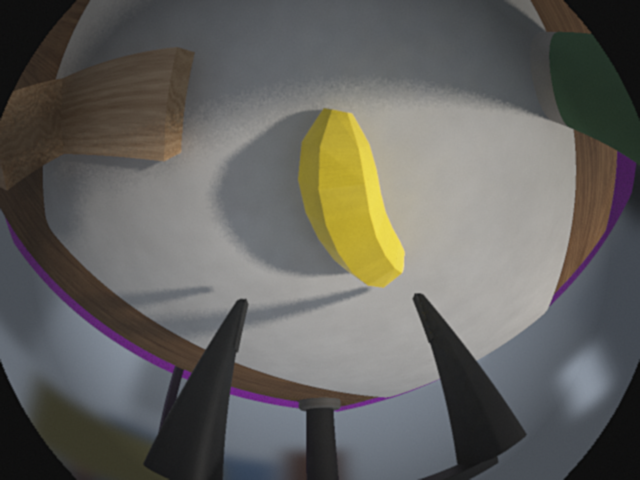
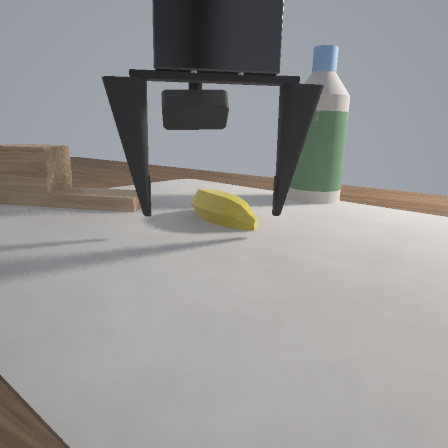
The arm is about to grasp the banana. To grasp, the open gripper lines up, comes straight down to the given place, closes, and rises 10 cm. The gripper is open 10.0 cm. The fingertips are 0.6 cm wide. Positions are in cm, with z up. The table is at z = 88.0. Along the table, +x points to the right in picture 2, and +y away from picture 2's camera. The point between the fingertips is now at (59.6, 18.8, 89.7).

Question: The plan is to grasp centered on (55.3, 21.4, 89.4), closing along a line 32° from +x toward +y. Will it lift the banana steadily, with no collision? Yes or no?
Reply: No
